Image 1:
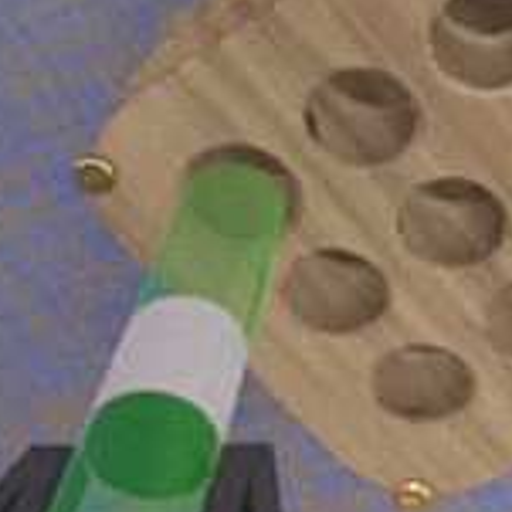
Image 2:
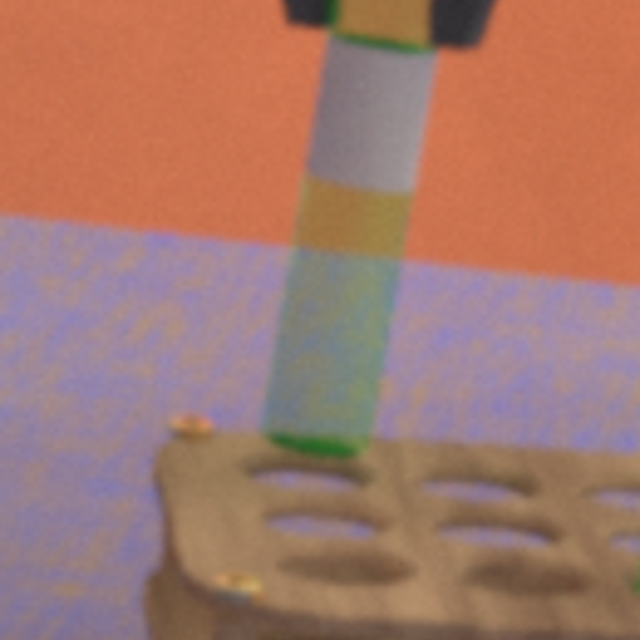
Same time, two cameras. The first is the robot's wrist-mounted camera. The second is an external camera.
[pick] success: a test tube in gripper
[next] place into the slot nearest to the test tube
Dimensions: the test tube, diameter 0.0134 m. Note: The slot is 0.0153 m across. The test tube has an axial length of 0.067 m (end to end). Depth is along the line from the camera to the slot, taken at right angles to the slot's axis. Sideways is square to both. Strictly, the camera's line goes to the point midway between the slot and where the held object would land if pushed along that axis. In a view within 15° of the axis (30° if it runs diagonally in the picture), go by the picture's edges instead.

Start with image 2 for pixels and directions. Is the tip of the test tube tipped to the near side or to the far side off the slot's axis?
near side

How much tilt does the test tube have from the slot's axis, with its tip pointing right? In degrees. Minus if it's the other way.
-4

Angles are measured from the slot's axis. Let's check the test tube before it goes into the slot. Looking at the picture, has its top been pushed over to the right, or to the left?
Right
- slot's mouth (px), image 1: (240, 198)
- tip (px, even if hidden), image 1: (235, 202)
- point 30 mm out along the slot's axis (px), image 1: (188, 339)
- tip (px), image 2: (313, 446)
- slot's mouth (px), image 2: (306, 471)
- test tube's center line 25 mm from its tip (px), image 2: (347, 247)
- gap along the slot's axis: 2.9 mm
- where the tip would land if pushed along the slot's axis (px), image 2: (311, 469)
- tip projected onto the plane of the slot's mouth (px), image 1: (239, 190)

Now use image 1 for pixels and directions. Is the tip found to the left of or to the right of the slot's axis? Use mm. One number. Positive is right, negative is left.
-0.4
